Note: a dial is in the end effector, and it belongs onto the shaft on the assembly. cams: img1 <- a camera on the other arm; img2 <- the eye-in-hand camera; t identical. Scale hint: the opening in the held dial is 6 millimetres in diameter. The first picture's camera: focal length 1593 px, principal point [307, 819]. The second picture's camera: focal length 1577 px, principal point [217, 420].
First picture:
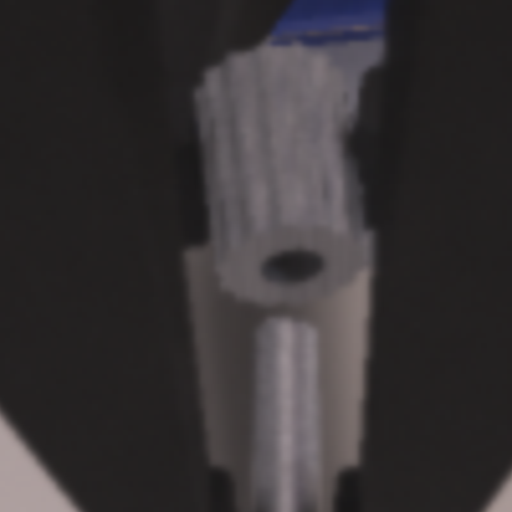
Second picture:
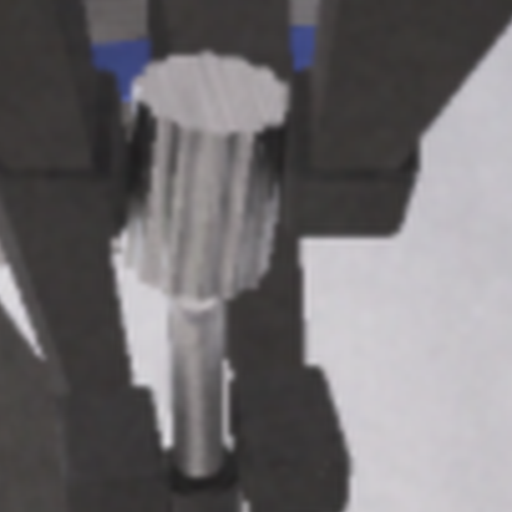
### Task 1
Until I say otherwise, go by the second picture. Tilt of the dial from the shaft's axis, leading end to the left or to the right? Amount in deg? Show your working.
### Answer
Leading end at [193, 256]
10 mm back along its center line: [205, 166]
If it were straight, that would be at [192, 168]
The difference has a component of 13.0 px to the right
At about 11.08 px/mm, that's 13.0 / 11.08 = 1.2 mm
Its rear end leans asin(1.2 / 10) = 7° that way, so its leading end points to the left
Answer: left, 7°

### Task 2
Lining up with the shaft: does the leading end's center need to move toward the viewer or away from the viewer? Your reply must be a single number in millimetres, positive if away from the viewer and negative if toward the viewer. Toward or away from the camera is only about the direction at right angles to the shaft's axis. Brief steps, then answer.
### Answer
Leading end at [193, 256], shaft at [195, 298]
Gap along the axis ≈ 7.8 mm
Pushed straight on, it lands at [195, 321]
Its miss has a component of 22.5 px toward the viewer
Scale that way ≈ 6.39 px/mm
Offset = 22.5 / 6.39 = 3.5 mm
Answer: +3.5
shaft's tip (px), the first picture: [285, 327]
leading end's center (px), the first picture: [292, 267]
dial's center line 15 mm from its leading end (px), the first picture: [273, 117]
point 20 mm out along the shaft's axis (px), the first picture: [286, 122]
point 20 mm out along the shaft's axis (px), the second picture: [192, 125]
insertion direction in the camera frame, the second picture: [0.01, 0.73, 0.68]
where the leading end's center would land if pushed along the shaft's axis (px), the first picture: [292, 347]
